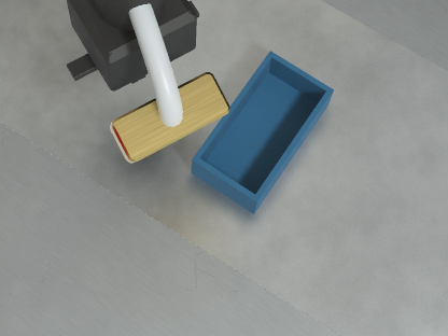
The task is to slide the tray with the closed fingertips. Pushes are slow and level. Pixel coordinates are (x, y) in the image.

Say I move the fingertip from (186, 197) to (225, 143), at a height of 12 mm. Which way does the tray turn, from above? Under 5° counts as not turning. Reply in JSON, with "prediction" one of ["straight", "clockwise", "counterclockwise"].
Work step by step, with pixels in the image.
In the image, it goes mostly up.
The center of mass is at (261, 133).
The push's line passes left of the center of mass.
Pushing up, left of the center of mass, turns it clockwise.
Answer: {"prediction": "clockwise"}
